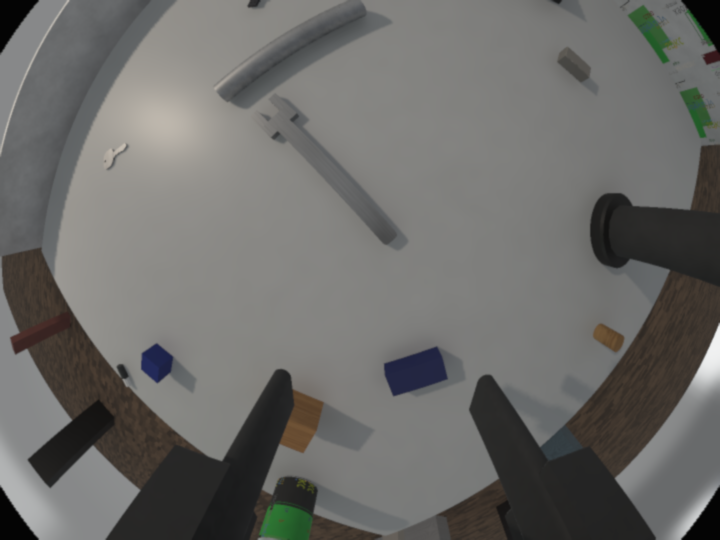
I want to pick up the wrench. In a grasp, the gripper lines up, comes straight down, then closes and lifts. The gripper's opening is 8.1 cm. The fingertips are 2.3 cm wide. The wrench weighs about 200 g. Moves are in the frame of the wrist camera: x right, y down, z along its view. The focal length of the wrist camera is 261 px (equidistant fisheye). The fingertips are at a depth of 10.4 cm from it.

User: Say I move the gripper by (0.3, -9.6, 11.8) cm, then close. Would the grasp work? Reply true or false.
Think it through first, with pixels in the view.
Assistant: Open fingertips: (329, 220) and (422, 224)
Their height above the table: 0.3 cm
Way in: clear.
The fingers overlap it by 0.5 cm from their tips.
Width at the pads: 3.6 cm
Once gripped, the pads press on it head-on.
Weight: about 200 g
Center of mass: (317, 159), 7.5 cm horizontally from the middle of where it's gripped
The pads can hold that.
Answer: true
